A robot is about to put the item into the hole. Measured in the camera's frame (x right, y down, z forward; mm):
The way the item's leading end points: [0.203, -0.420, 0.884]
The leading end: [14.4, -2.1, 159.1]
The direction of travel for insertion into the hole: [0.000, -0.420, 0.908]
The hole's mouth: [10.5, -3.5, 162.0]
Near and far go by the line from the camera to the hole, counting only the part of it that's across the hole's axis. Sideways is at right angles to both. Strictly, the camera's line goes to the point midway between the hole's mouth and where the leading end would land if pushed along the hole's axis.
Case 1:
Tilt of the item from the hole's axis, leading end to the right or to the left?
right
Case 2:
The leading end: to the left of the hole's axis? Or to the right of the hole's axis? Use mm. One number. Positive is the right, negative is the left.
3.8
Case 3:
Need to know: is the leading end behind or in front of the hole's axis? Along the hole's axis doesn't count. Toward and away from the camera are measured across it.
behind
